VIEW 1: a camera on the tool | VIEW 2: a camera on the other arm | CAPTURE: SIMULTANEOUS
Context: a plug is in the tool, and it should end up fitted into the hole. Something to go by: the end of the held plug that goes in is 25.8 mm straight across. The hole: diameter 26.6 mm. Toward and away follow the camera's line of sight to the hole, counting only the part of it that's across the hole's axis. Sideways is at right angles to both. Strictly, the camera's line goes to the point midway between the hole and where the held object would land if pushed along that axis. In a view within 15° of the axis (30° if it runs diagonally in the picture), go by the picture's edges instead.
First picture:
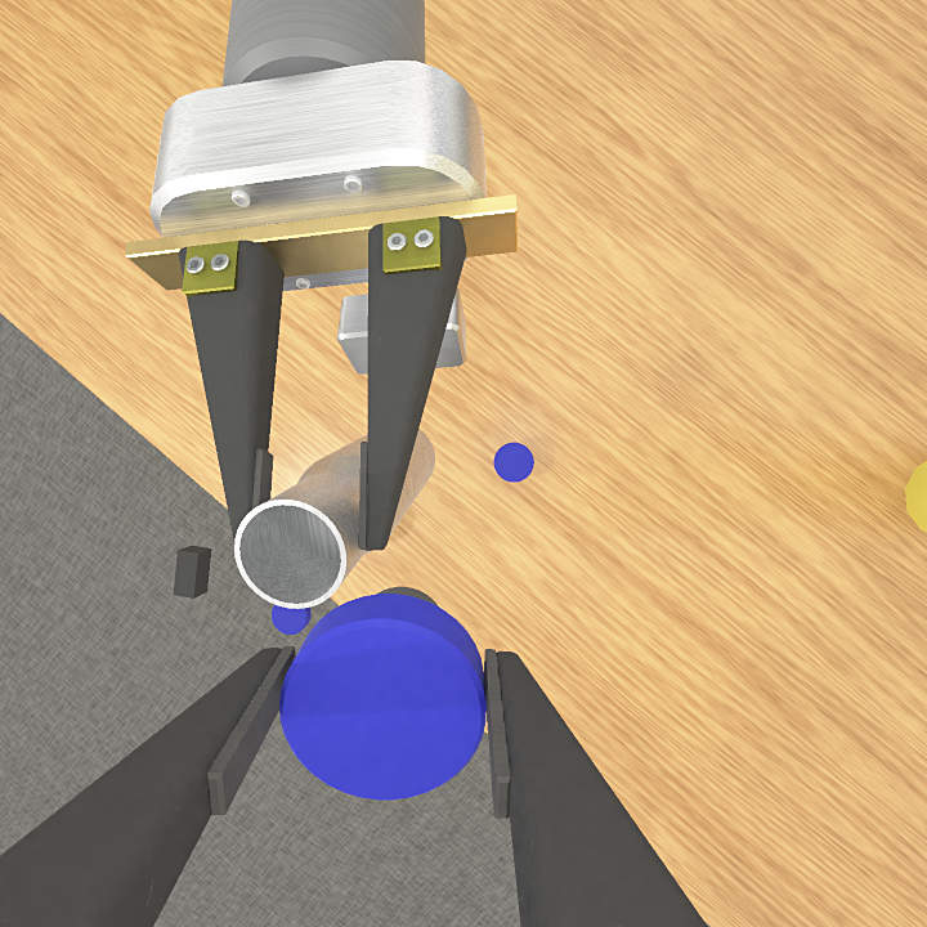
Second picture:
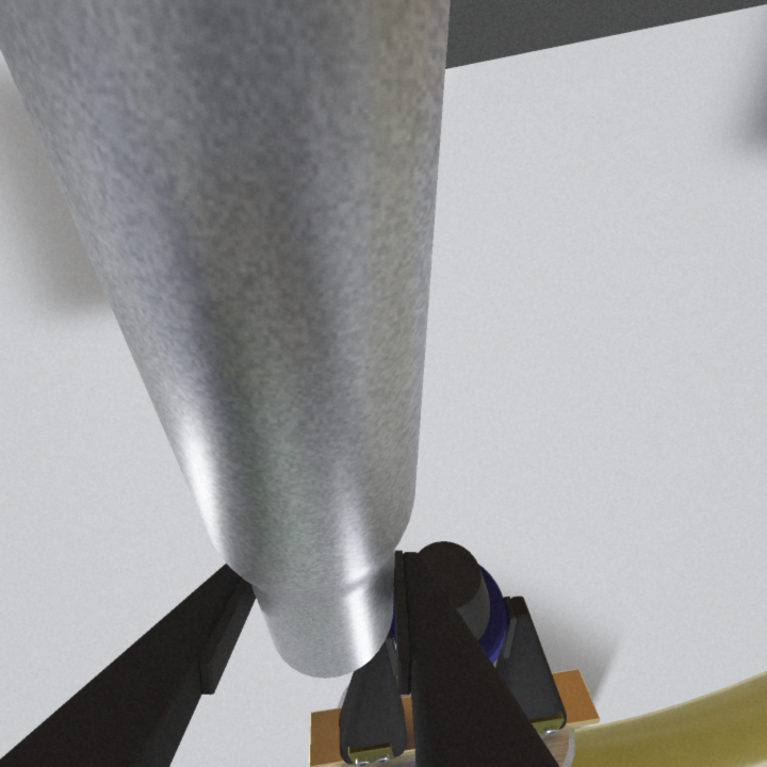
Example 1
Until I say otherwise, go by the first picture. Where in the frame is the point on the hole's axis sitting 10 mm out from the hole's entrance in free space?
(271,571)
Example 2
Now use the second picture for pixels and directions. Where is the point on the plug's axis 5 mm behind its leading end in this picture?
(445,582)
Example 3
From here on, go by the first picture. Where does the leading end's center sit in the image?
(402,626)
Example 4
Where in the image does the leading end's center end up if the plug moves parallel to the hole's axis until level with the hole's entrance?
(411,603)
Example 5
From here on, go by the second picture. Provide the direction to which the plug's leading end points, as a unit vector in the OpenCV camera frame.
[-0.10, -0.79, -0.60]
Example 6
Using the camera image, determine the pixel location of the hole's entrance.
(331,606)
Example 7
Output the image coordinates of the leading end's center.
(445,573)
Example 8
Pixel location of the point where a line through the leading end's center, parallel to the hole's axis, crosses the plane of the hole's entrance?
(448,551)
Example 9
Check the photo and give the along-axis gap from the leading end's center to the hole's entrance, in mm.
10.9
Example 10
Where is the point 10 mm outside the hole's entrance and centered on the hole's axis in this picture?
(334,625)
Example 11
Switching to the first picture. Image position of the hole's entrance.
(289,555)
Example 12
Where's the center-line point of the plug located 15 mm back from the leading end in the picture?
(393,665)
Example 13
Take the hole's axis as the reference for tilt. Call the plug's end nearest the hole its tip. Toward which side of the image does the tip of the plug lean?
Left
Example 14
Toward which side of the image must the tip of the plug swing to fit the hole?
Right
